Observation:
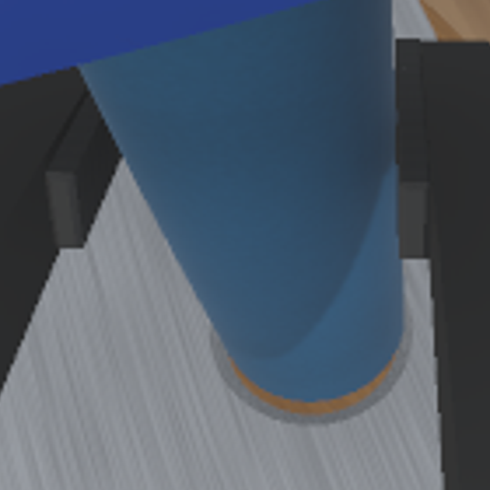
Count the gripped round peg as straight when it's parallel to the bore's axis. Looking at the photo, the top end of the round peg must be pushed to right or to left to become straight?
right
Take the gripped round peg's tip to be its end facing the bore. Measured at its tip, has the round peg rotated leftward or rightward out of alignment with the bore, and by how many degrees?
Rightward, 2°
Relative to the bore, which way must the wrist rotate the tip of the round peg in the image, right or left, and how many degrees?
Left, 2 degrees
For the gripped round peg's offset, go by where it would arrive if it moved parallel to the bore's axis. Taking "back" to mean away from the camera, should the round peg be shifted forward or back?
back
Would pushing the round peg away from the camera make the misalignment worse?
No
